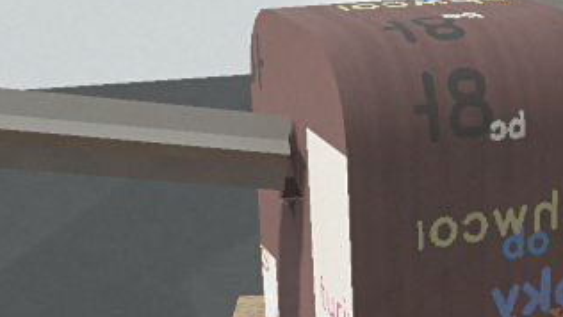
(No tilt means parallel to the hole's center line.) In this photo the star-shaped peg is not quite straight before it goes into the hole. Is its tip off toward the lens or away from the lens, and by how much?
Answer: Toward the lens, 7°

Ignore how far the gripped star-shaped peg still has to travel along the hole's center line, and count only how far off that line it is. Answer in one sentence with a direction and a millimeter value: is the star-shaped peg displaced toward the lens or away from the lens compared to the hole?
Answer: It is displaced 5.4 mm toward the lens.

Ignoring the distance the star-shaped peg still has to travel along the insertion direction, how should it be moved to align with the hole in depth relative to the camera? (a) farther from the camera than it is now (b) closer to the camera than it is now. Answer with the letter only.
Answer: a

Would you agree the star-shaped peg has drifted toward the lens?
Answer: Yes

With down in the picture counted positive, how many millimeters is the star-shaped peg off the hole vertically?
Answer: -4.1 mm

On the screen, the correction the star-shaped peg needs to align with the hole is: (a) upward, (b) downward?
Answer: (b) downward

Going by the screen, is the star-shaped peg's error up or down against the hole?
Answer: The error is up on the screen.

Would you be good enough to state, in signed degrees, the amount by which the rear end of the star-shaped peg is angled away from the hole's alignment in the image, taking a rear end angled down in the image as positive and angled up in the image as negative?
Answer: -12°
